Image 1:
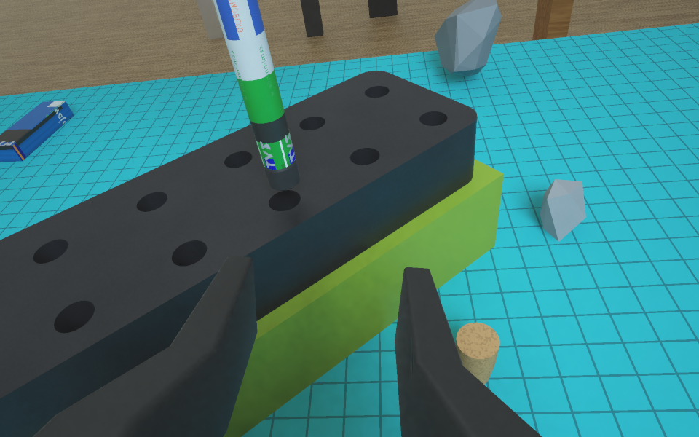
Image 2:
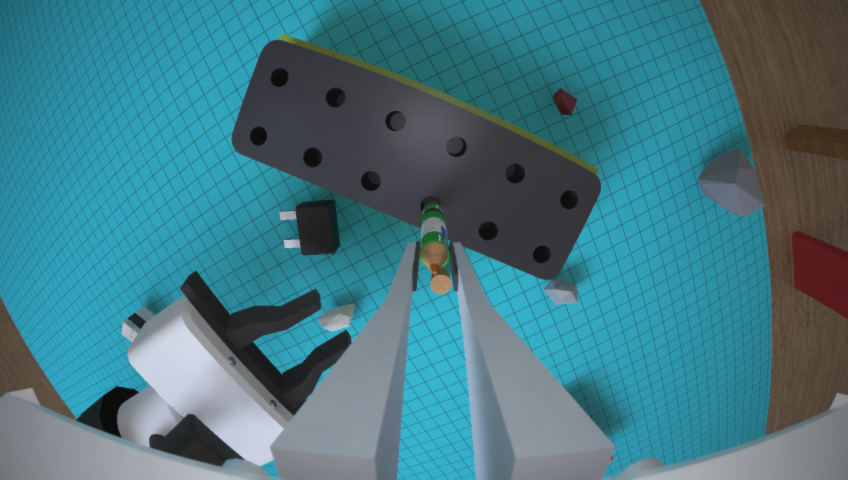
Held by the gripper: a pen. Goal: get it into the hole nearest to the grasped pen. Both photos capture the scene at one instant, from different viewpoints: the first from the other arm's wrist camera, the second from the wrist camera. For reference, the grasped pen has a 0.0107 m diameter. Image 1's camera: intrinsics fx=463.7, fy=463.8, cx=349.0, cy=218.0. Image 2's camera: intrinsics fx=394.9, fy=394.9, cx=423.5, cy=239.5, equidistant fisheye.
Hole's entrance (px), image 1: (284, 200)
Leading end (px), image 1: (285, 182)
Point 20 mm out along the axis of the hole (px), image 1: (270, 151)
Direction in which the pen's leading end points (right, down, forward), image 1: [0.12, 0.74, 0.67]
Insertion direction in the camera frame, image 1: [0.12, 0.74, 0.67]
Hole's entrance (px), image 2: (430, 206)
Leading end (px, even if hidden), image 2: (433, 210)
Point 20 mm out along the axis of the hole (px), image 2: (430, 213)
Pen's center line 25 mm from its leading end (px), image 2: (433, 221)
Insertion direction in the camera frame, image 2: [0.02, -0.28, 0.96]
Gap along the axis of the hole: 6.9 mm
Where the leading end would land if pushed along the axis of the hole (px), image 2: (433, 207)
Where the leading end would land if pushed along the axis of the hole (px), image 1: (289, 198)
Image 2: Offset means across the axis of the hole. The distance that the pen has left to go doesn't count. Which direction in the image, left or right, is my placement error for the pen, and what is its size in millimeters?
Right, 1.6 mm
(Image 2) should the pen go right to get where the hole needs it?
no
